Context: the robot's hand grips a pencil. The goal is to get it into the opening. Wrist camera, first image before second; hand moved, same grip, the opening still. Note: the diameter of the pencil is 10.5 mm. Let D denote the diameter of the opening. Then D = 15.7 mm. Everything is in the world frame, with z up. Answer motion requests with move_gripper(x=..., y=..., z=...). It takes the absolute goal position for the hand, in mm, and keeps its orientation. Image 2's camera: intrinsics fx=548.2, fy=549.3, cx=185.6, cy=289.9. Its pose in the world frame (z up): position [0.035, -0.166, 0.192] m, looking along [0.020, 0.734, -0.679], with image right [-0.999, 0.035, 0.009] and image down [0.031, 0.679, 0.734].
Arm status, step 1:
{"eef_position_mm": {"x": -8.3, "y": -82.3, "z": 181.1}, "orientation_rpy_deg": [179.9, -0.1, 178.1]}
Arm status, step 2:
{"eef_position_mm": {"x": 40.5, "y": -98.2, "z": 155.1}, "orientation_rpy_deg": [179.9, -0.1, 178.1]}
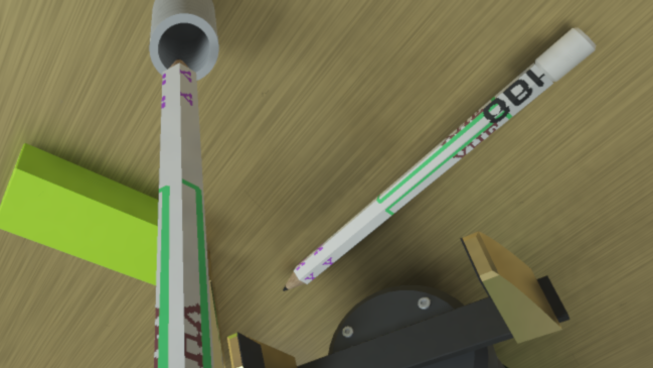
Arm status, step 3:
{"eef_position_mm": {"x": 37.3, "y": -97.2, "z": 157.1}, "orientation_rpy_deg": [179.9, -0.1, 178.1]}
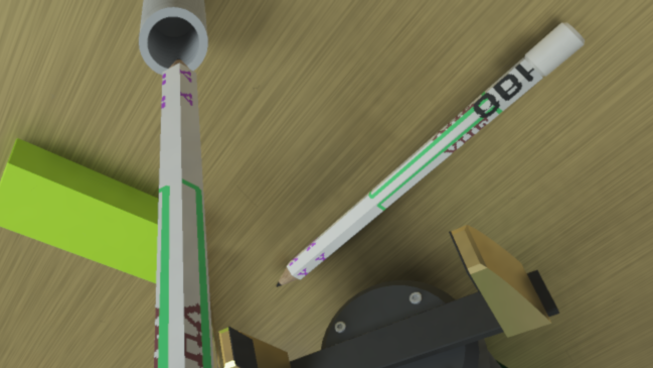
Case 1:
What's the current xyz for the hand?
{"x": 37.3, "y": -97.2, "z": 157.1}

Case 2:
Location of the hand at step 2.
{"x": 40.5, "y": -98.2, "z": 155.1}

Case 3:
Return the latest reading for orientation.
[179.9, -0.1, 178.1]

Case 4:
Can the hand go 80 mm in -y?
move_gripper(x=37.3, y=-177.2, z=157.1)
